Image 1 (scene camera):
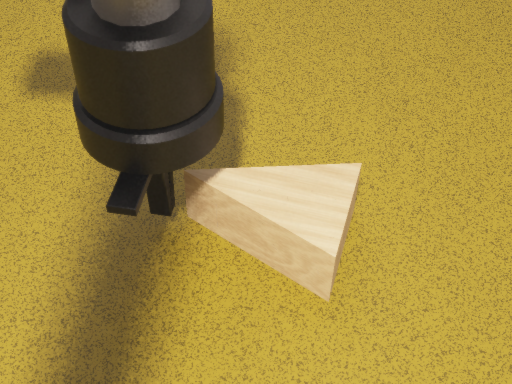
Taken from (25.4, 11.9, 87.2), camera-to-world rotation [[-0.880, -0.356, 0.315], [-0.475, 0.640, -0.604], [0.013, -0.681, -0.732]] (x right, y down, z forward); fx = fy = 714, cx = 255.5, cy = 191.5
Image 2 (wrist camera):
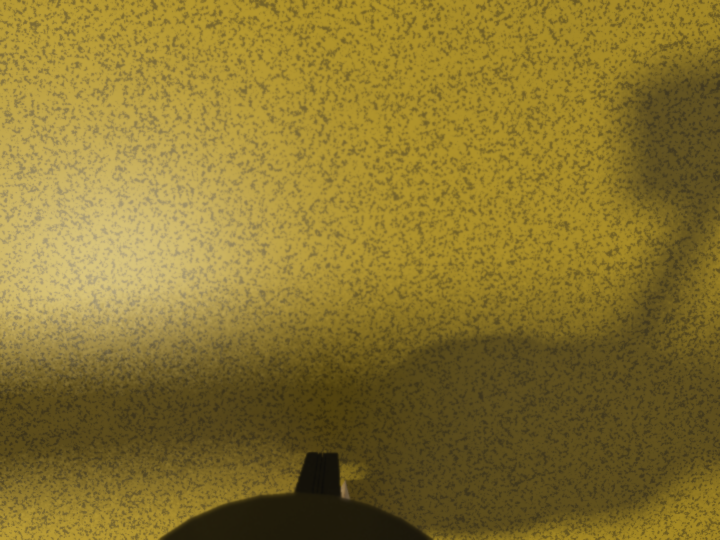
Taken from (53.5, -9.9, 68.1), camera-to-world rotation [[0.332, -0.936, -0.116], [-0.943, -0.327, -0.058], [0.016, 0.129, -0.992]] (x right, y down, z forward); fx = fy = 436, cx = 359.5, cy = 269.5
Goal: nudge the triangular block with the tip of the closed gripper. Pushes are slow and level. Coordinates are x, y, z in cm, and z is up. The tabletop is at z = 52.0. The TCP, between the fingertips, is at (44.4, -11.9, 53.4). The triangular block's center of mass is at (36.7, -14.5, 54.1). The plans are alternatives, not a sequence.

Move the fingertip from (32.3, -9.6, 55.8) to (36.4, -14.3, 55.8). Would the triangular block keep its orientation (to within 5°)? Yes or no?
No

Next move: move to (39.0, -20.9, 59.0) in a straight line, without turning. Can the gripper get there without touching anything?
No

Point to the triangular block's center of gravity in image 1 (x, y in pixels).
(290, 218)

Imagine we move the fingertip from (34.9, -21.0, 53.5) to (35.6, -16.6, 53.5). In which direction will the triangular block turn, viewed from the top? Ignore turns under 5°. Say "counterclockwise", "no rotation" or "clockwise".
clockwise

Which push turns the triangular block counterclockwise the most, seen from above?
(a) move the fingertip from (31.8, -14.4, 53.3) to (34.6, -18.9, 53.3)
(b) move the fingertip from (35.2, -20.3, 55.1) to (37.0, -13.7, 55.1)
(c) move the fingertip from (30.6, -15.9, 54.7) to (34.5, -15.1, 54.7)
(a)

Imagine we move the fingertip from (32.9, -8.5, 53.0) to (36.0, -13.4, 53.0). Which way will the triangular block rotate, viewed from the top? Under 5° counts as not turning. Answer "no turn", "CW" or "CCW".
CCW
